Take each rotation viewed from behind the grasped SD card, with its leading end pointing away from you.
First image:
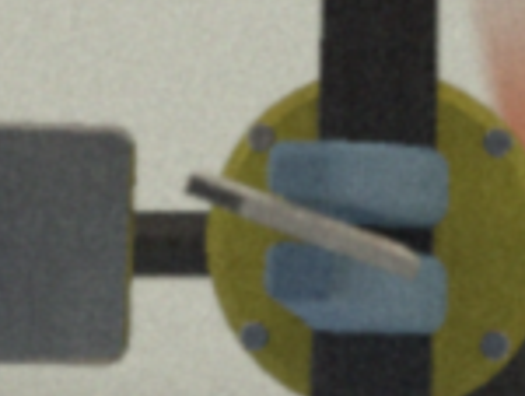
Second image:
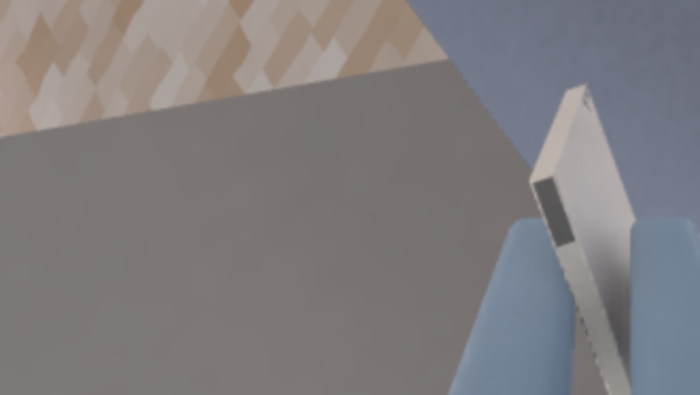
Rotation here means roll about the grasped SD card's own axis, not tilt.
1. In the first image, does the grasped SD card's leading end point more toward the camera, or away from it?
toward

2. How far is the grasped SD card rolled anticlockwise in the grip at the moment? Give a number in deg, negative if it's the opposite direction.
19.0

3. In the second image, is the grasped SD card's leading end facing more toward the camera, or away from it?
away
